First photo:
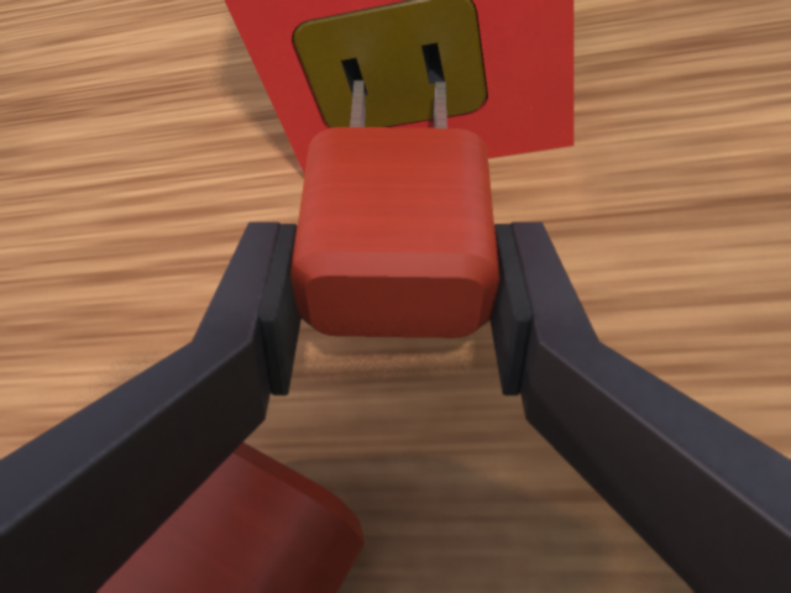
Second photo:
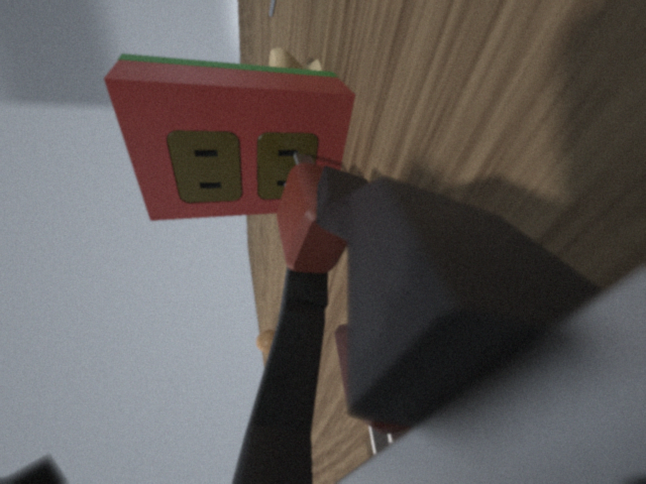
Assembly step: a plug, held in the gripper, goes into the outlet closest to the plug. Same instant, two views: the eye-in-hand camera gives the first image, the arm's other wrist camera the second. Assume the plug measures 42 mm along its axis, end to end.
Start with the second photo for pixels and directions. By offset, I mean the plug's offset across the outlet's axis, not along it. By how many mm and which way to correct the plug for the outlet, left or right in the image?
3.2 mm left
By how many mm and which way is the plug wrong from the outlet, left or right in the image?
3.2 mm right
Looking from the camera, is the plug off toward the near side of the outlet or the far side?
Far side
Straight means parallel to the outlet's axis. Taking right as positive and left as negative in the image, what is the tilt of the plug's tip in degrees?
2°
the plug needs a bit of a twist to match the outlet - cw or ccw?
ccw
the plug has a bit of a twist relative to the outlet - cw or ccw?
cw
